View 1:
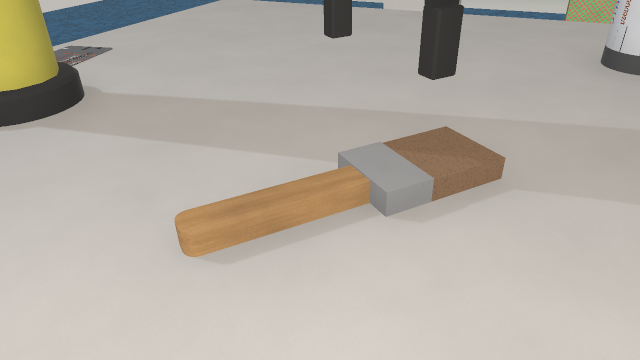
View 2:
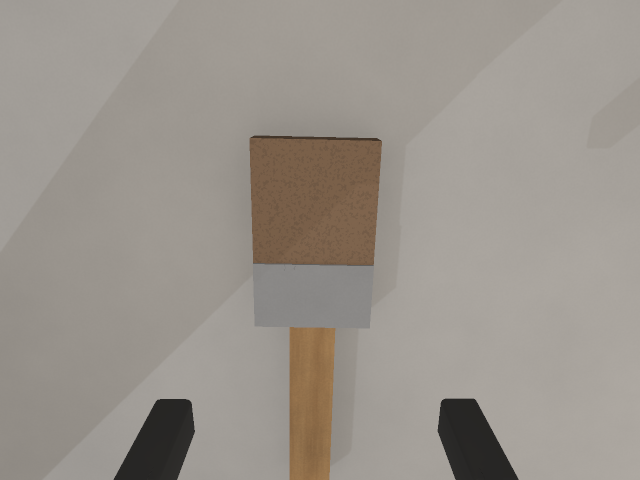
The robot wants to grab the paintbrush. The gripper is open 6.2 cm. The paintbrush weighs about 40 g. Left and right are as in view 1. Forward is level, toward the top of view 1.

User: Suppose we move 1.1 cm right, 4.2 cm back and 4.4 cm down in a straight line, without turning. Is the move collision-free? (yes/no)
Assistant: yes
